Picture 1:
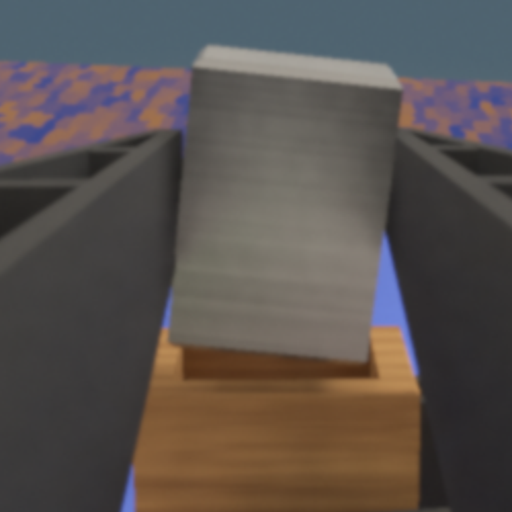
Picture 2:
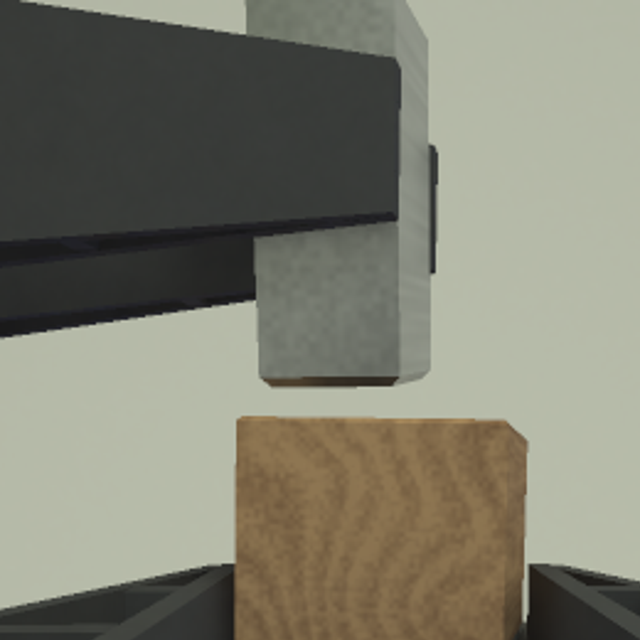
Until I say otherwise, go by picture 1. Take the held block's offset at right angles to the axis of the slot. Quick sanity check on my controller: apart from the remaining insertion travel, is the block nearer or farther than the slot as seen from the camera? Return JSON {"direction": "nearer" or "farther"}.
{"direction": "nearer"}
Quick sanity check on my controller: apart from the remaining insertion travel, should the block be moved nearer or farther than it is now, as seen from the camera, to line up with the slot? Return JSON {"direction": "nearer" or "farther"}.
{"direction": "farther"}
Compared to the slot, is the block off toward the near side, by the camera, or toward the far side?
Toward the near side, 4.6 mm.
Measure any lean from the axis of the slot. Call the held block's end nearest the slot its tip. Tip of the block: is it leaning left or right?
Left.
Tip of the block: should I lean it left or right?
Right.
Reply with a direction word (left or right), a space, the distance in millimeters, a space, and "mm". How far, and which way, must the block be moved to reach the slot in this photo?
right 1.0 mm
